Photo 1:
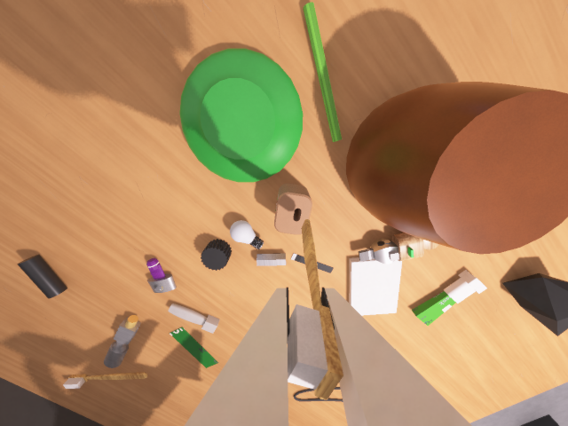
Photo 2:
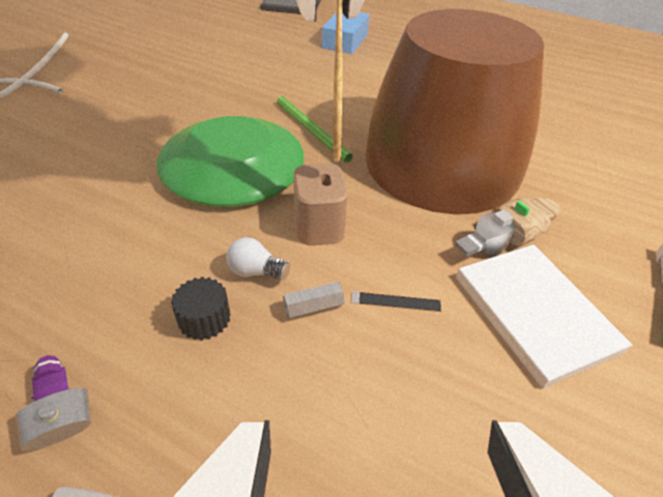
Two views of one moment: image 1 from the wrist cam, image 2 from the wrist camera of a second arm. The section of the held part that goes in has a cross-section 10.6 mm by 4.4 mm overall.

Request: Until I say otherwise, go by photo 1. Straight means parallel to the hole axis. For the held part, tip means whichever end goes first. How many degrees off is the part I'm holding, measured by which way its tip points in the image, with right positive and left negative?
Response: 2°
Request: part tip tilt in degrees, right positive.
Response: 2
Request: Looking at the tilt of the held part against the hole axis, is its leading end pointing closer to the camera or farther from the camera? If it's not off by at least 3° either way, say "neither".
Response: neither
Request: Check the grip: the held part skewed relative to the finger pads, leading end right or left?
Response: right
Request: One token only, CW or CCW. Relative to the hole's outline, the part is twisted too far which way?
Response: CW
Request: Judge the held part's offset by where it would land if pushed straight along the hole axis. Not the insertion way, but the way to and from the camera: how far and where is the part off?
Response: 2.2 mm too far from the camera
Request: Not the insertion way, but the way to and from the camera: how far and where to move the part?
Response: 2.2 mm closer to the camera
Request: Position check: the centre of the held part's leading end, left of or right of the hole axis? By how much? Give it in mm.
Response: right, 5.5 mm
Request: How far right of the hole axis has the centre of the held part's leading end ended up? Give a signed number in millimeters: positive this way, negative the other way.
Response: +5.5
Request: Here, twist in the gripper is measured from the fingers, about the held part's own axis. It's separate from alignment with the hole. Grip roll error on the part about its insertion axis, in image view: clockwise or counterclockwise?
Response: clockwise
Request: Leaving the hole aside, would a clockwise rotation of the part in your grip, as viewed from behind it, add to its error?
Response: Yes
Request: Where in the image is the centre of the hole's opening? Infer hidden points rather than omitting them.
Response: [297, 214]
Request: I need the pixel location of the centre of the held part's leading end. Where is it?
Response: [305, 223]
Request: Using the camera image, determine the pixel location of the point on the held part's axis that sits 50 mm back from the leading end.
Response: [310, 257]
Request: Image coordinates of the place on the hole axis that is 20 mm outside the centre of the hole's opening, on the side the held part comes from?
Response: [298, 224]
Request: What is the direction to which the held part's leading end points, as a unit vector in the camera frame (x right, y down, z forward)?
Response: [0.04, -0.35, 0.94]
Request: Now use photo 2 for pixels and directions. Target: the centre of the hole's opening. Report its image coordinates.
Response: [326, 179]
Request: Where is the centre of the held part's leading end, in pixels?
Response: [336, 158]
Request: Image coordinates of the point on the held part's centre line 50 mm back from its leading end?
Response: [338, 77]
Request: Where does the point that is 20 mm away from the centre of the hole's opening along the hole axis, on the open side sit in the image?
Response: [327, 152]
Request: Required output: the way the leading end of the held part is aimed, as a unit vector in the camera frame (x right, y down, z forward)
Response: [-0.01, 0.69, 0.72]
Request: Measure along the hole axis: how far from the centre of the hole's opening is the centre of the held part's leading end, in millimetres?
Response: 15.4 mm
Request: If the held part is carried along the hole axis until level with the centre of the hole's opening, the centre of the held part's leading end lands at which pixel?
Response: [335, 179]
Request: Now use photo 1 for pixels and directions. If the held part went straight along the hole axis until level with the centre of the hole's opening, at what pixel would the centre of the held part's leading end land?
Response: [303, 216]
